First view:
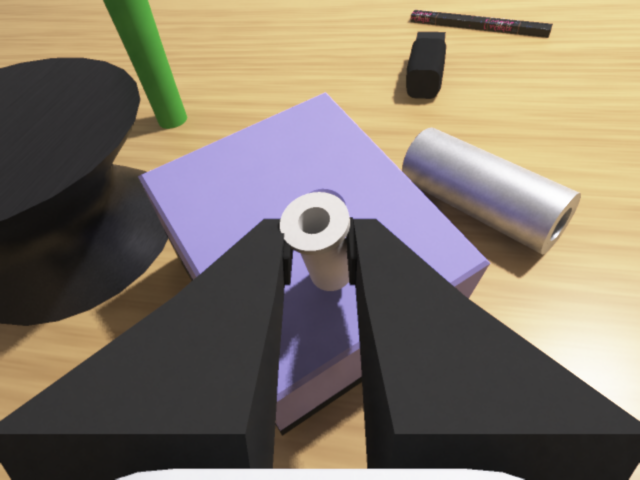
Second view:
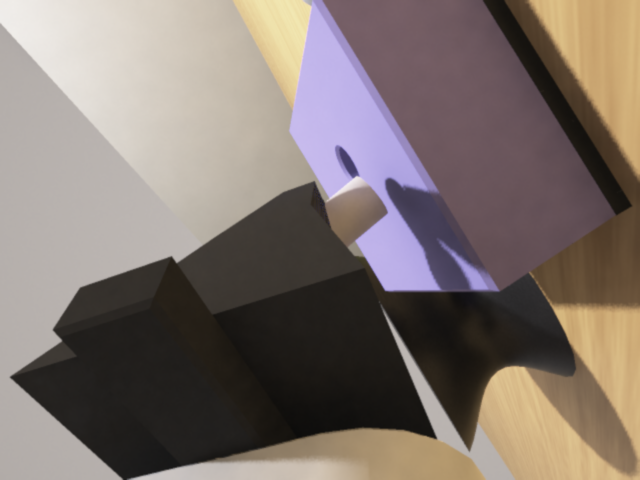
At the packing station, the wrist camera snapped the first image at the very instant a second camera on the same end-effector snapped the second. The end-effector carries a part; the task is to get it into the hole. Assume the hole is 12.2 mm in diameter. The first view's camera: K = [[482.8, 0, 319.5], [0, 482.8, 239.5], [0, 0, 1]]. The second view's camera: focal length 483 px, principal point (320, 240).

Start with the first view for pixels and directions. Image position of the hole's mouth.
(323, 206)

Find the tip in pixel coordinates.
(331, 271)

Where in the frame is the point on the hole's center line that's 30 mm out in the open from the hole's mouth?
(324, 137)

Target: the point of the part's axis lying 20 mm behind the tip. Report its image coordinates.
(317, 231)

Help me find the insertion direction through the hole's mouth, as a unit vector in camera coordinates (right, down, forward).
[0.00, 0.53, 0.85]

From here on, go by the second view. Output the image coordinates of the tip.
(371, 195)

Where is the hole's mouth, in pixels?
(347, 166)

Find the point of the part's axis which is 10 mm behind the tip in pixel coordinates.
(340, 221)

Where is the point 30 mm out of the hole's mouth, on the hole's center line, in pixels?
(258, 217)

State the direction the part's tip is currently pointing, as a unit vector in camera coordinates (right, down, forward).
[0.77, -0.64, 0.06]

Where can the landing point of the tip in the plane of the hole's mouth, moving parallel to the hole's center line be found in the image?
(389, 185)

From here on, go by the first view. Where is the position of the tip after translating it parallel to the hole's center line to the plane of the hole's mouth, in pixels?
(331, 280)

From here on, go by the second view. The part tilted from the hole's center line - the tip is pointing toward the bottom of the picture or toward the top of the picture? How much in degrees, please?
Up, 9.4°

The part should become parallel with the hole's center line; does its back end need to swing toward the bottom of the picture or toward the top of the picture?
Up

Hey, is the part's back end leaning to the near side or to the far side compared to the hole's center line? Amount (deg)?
Far side, 5.0°

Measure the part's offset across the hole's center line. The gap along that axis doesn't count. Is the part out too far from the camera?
No

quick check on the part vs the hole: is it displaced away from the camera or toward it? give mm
toward the camera, 23 mm

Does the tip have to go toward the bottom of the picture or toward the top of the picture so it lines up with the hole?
Up

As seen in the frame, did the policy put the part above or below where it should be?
Below

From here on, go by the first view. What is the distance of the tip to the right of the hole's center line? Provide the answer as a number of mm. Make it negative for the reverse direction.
3
